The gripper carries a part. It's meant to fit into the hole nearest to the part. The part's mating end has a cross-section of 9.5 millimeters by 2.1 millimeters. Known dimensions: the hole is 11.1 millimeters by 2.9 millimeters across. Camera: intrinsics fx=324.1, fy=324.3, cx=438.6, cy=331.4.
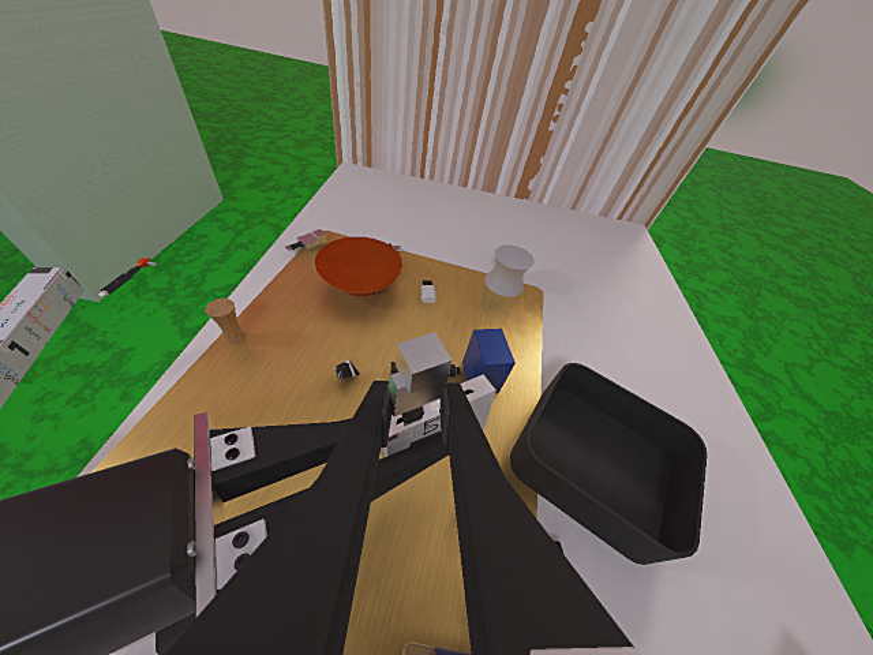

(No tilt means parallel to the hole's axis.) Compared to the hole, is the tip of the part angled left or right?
Left.
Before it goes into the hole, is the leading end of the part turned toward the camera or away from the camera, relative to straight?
away
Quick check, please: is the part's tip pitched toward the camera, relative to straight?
No
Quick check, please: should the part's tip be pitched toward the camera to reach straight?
Yes
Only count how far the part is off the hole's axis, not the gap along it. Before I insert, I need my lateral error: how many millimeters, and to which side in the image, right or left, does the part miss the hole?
3.3 mm, right
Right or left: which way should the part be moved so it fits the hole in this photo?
left
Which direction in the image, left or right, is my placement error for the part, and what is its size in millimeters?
Right, 3.3 mm
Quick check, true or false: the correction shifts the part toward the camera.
False
